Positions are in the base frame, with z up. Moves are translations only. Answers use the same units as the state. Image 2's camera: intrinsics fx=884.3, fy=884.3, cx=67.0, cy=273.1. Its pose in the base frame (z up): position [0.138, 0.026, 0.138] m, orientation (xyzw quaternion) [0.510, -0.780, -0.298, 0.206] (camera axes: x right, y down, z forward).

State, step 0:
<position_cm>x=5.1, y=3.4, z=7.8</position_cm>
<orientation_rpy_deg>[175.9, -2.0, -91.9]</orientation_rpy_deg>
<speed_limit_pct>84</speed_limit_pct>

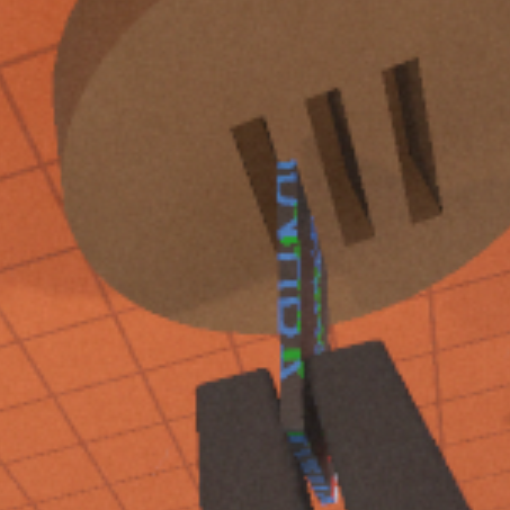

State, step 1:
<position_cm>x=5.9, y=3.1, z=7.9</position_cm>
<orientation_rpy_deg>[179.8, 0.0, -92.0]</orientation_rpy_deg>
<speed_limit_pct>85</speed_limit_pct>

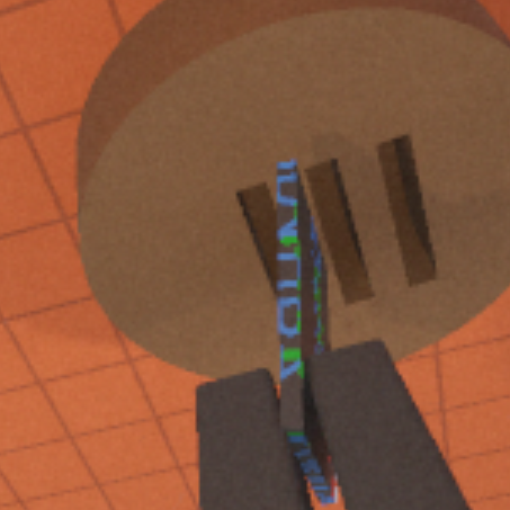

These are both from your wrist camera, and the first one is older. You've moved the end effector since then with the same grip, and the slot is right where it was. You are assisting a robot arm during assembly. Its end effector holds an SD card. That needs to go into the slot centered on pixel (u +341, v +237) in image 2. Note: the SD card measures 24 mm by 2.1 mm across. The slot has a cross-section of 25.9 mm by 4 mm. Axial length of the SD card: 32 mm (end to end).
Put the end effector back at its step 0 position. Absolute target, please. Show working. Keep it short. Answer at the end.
Now at x=5.9, y=3.1, z=7.9
Move by x=-0.8, y=0.3, z=-0.1
x: 5.9 - 0.8 = 5.1
y: 3.1 + 0.3 = 3.4
z: 7.9 - 0.1 = 7.8
Answer: x=5.1, y=3.4, z=7.8

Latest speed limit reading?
85%

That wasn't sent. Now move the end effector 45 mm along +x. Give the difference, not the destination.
x=4.5, y=0.0, z=0.0

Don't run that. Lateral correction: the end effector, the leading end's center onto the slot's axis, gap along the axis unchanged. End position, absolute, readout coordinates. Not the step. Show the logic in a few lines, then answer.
Now at x=5.9, y=3.1, z=7.9
Move by x=-0.9, y=-0.4, z=0.0
x: 5.9 - 0.9 = 5.0
y: 3.1 - 0.4 = 2.7
z: 7.9 + 0.0 = 7.9
Answer: x=5.0, y=2.7, z=7.9
